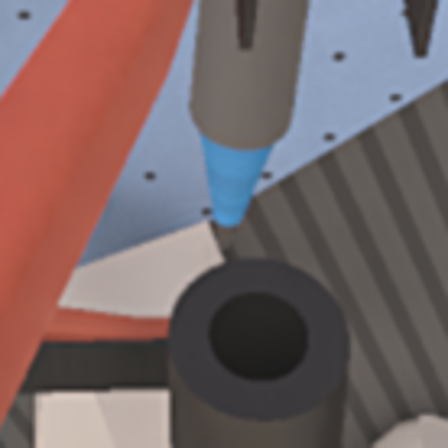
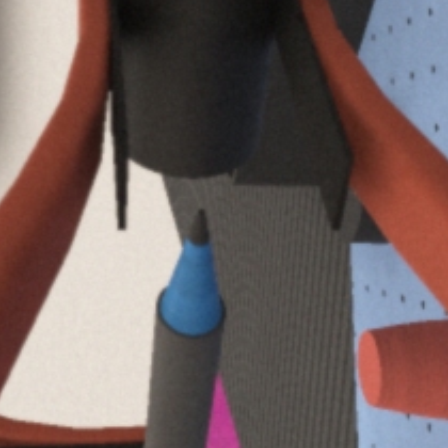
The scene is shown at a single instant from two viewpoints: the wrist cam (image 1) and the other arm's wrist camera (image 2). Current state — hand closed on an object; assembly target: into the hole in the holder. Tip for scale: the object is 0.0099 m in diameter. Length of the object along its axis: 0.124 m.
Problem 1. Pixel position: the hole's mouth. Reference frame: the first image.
(258, 335)

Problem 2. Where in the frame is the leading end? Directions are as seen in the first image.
(223, 245)

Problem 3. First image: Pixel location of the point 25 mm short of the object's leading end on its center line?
(245, 72)

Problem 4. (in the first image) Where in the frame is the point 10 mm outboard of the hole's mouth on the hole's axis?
(260, 275)

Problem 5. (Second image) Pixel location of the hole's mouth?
(184, 126)

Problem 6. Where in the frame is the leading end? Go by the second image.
(201, 212)

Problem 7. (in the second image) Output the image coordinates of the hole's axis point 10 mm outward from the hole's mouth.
(179, 185)

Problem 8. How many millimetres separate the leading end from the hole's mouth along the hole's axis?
11.3 mm

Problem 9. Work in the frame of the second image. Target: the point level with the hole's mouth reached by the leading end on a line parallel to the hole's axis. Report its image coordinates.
(208, 145)

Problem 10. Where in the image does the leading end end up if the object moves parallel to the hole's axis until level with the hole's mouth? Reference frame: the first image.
(223, 314)

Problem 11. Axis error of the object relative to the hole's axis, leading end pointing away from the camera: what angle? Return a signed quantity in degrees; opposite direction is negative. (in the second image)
-4

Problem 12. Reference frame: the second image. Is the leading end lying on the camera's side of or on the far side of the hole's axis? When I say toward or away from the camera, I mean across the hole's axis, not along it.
camera's side

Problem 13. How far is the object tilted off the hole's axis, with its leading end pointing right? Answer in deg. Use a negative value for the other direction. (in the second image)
1

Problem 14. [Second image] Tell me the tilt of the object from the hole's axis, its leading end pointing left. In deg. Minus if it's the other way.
-1
